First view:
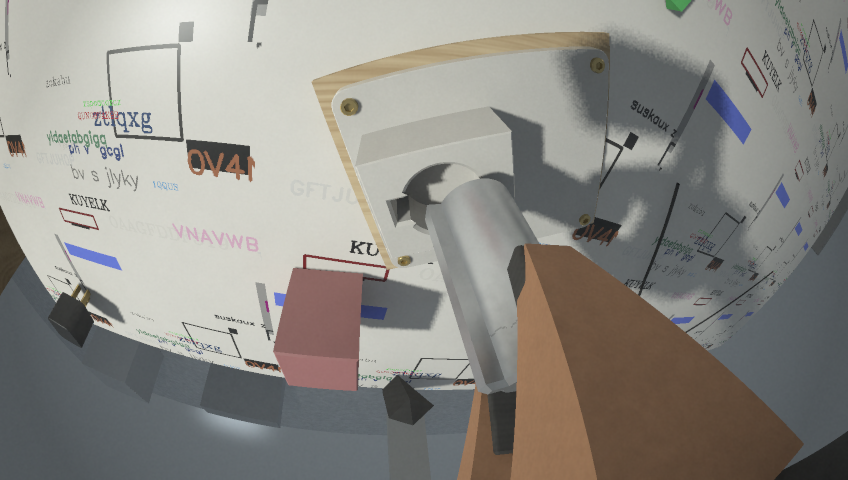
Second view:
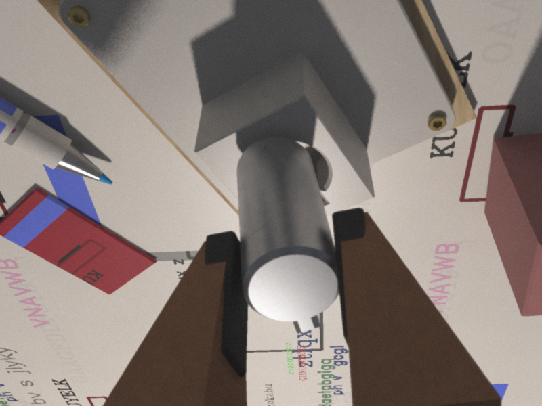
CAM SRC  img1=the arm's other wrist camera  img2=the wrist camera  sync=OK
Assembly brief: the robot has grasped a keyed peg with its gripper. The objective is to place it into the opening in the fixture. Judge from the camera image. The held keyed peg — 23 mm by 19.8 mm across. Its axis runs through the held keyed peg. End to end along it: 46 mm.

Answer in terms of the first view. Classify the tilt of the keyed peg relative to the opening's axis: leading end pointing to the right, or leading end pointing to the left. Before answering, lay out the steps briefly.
Leading end at (473, 205)
20 mm back along its center line: (501, 265)
If it were straight, that would be at (492, 259)
The difference has a component of 7.0 px to the right
At about 4.52 px/mm, that's 7.0 / 4.52 = 1.5 mm
Its back end leans asin(1.5 / 20) = 4° that way, so its leading end points to the left
So: left

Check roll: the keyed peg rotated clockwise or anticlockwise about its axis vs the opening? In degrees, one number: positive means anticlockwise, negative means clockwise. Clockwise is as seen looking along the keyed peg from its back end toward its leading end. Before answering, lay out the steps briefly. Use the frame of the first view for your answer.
Across its leading end, its midline runs from (435, 208) to (507, 203)
Matched to the opening, that would run from (435, 216) to (509, 195)
So it's rolled about 16° clockwise
So: -16

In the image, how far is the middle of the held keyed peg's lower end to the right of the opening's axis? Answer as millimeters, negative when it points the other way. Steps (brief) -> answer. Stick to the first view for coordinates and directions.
Leading end at (473, 205), opening at (445, 202)
Gap along the axis ≈ 4.0 mm
Pushed straight in, it lands at (470, 197)
Its miss has a component of 25.0 px to the right
Scale that way ≈ 3.66 px/mm
Offset = 25.0 / 3.66 = 6.8 mm
So: 6.8

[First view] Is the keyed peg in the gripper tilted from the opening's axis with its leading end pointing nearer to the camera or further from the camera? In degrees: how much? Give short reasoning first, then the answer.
Leading end at (473, 205)
20 mm back along its center line: (501, 265)
If it were straight, that would be at (492, 259)
The difference has a component of 10.3 px further from the camera
At about 2.99 px/mm, that's 10.3 / 2.99 = 3.4 mm
Its back end leans asin(3.4 / 20) = 10° that way, so its leading end points nearer to the camera
So: 10° nearer
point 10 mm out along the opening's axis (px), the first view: (451, 224)
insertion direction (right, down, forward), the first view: [-0.09, -0.66, 0.75]
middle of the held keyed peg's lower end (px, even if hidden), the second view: (274, 168)
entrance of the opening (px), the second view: (287, 175)
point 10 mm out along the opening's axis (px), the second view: (287, 201)
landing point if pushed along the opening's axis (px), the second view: (274, 158)

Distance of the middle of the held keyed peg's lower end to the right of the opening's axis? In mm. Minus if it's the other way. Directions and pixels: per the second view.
-3.5

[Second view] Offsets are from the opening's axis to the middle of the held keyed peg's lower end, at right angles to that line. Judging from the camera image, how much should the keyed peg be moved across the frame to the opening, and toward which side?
3.5 mm toward the right

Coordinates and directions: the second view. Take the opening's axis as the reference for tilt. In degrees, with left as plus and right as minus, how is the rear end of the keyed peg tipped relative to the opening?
-5°

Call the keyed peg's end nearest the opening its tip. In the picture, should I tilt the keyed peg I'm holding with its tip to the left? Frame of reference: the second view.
No
